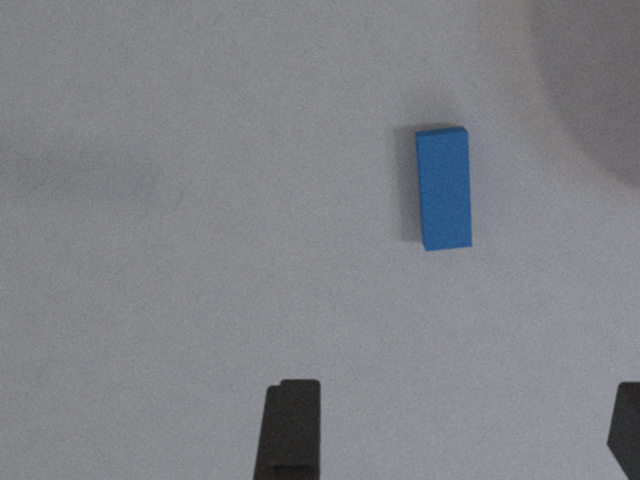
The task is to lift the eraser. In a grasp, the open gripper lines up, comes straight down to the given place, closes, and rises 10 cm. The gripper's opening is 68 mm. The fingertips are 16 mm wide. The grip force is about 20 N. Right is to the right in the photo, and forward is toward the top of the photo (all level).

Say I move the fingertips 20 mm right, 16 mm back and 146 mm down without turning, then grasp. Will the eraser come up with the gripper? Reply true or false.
true
